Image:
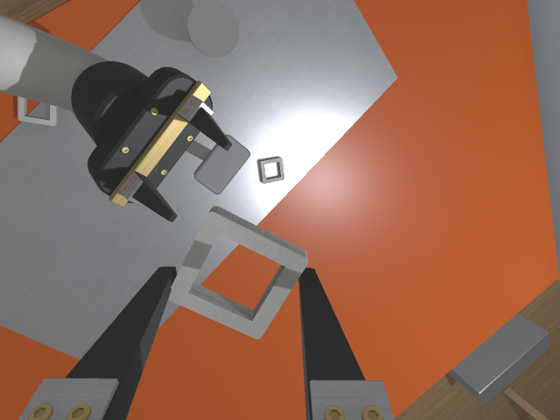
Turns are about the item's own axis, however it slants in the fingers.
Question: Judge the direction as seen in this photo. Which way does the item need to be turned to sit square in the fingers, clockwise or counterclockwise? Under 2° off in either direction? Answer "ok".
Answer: counterclockwise

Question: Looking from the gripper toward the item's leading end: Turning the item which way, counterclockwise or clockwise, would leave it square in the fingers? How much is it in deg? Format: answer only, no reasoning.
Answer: 28° counterclockwise
